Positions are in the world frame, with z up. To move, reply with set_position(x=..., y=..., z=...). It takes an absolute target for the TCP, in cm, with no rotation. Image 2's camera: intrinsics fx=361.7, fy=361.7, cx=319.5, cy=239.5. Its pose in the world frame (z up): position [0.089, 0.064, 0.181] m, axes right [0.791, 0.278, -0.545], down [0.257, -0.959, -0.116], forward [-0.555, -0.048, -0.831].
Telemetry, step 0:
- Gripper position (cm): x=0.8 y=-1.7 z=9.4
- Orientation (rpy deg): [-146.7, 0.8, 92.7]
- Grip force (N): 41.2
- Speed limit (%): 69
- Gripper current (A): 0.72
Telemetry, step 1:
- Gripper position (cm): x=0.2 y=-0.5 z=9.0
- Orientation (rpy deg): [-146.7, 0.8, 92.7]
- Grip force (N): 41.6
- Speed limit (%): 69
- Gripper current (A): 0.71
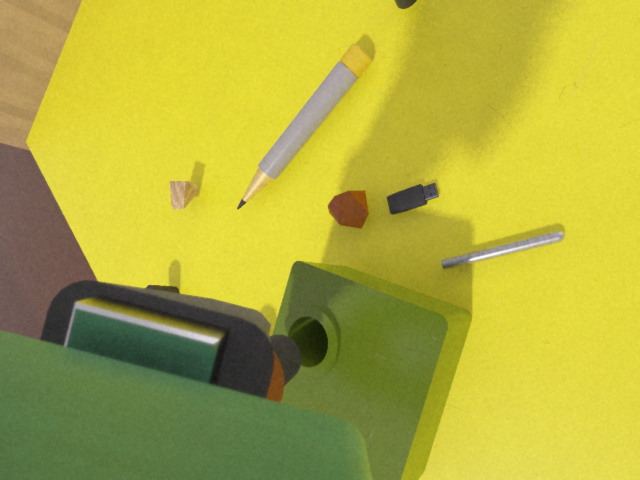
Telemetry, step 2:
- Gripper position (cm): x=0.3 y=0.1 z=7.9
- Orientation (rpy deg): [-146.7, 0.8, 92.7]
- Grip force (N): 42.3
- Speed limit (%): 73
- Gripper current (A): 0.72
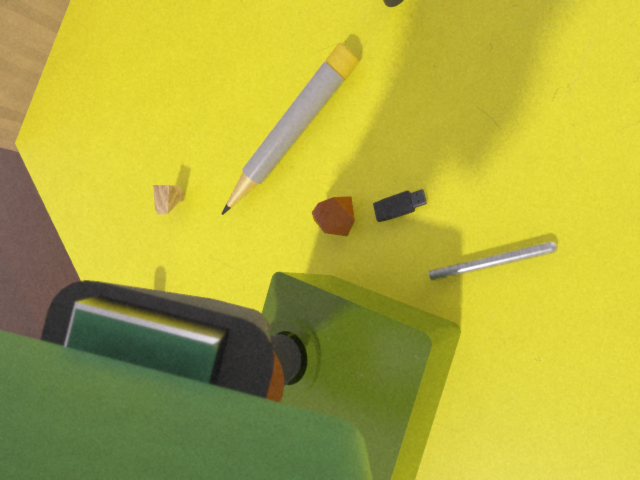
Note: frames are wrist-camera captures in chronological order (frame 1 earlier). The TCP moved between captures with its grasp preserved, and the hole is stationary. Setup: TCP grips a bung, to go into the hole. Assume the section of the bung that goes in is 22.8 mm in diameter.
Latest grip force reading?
42.3 N

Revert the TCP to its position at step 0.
set_position(x=0.8, y=-1.7, z=9.4)

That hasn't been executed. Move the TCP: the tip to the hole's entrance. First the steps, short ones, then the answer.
Now at x=0.3 y=0.1 z=7.9
Move by x=0.1 y=0.0 z=-0.2
x: 0.3 + 0.1 = 0.4
y: 0.1 + 0.0 = 0.1
z: 7.9 - 0.2 = 7.7
Answer: set_position(x=0.4, y=0.1, z=7.7)
